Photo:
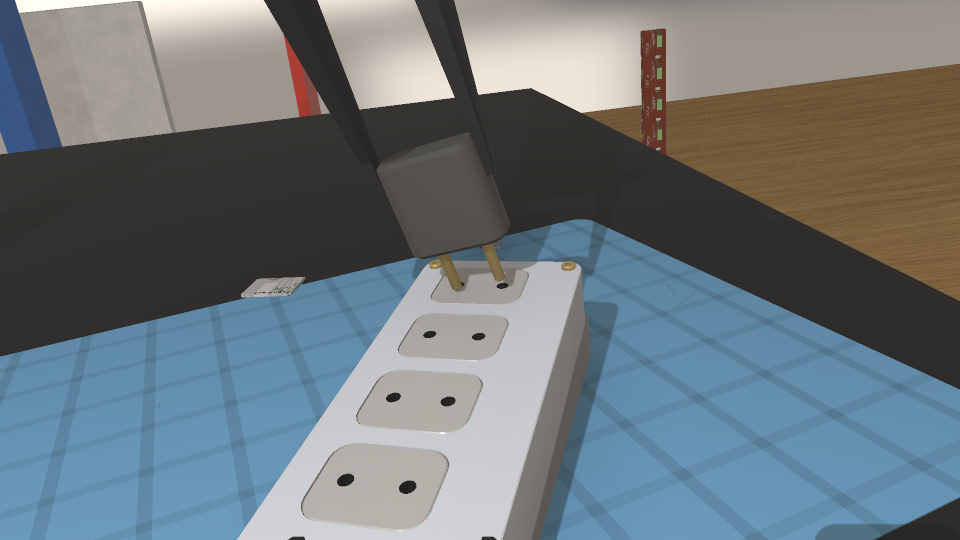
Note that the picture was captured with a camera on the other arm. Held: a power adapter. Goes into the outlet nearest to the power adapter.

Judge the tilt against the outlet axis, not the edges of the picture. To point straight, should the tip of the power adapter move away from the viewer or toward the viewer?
away
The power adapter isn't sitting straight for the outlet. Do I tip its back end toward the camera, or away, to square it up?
Toward
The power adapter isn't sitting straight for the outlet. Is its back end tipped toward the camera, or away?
Away
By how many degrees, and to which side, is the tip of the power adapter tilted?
12° to the right
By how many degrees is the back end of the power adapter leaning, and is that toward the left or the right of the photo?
12°, toward the left.
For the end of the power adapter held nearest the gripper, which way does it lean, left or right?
left
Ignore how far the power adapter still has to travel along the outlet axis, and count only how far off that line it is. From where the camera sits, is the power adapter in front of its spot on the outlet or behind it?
in front
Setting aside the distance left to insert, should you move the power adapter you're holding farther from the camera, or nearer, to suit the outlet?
Farther
